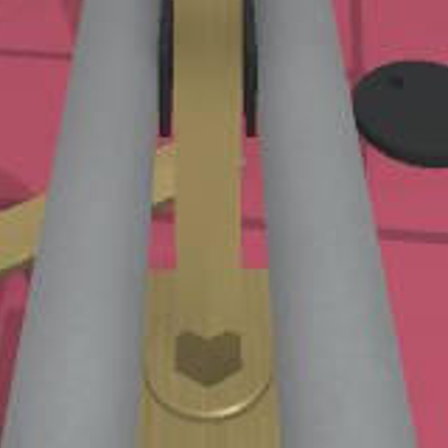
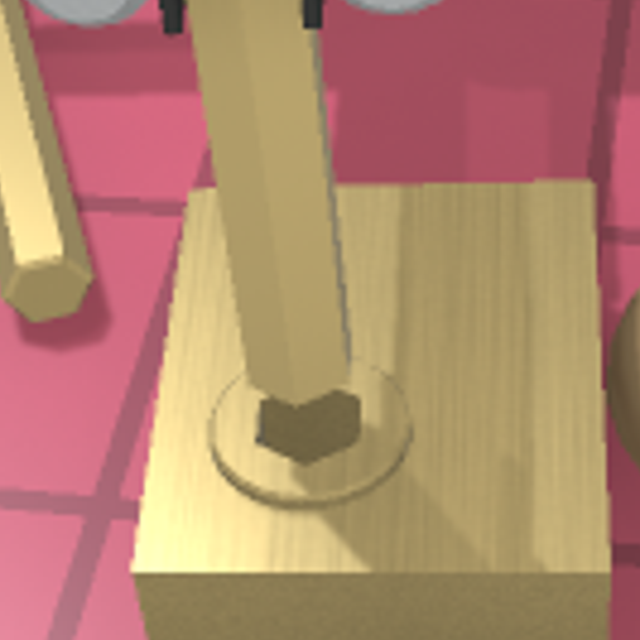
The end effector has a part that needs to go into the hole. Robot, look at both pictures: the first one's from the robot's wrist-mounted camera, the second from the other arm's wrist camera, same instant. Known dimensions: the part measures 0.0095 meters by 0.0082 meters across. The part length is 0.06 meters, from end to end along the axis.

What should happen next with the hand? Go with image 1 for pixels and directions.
It's lined up and straight, so push it straight in.
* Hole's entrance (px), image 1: [208, 352]
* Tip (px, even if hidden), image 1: [208, 311]
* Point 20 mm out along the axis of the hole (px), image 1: [206, 225]
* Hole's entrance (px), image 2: [308, 421]
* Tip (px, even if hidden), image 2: [301, 369]
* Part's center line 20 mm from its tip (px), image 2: [276, 184]
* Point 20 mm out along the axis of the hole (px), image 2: [288, 247]
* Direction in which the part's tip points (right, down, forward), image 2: [0.10, 0.67, 0.73]
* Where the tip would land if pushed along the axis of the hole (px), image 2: [307, 422]
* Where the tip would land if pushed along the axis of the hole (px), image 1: [209, 351]
